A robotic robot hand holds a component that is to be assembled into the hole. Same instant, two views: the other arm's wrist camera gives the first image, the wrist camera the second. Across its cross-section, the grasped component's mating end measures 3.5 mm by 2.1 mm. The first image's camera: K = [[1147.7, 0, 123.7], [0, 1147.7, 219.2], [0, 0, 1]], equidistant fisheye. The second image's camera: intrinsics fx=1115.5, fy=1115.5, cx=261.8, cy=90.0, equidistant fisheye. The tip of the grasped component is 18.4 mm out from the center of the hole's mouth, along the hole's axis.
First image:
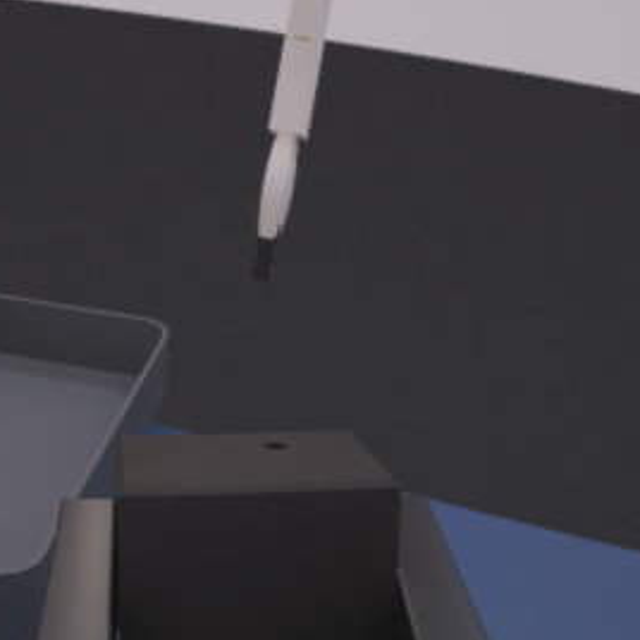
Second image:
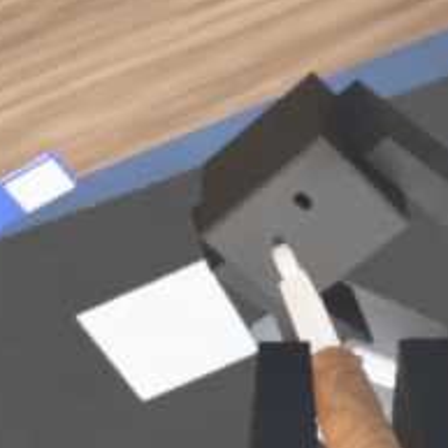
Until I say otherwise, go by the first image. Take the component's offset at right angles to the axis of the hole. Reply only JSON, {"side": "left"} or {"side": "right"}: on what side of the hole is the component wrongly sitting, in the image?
{"side": "left"}
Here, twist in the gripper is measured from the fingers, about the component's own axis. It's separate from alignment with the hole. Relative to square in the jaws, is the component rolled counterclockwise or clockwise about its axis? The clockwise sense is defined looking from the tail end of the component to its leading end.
Counterclockwise
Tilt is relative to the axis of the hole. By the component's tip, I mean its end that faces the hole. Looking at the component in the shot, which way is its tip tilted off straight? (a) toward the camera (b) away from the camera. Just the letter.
a
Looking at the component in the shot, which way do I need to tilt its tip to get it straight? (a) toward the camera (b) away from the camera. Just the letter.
b
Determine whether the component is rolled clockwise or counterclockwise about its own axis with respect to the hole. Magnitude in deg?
Unclear from this view: probably between 26 degrees clockwise and 3 degrees counterclockwise. I'd look again from closer, or from another side.
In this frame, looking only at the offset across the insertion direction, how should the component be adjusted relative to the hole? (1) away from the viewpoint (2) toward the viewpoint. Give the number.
2
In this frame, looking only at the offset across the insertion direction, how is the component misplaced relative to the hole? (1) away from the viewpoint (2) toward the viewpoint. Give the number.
1
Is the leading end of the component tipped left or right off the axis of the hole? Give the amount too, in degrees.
Left, 11 degrees
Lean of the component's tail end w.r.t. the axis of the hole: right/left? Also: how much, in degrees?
Right, 11 degrees
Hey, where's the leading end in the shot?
(261, 278)
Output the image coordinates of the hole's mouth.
(275, 445)
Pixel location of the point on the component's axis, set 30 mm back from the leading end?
(307, 23)
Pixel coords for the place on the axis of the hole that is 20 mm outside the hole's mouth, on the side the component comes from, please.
(276, 268)
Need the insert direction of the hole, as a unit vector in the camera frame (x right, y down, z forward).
[0.01, 1.00, 0.04]
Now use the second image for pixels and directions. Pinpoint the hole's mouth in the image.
(302, 201)
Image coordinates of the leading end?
(280, 244)
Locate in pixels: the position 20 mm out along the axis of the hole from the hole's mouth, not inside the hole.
(309, 266)
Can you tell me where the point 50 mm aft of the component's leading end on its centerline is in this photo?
(352, 419)
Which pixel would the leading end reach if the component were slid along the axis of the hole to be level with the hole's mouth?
(277, 185)
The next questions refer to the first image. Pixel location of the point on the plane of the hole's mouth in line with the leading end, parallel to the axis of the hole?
(260, 435)
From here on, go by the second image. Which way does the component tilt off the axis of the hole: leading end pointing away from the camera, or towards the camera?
Away
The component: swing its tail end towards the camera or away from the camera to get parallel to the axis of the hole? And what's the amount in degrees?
Away, 8 degrees
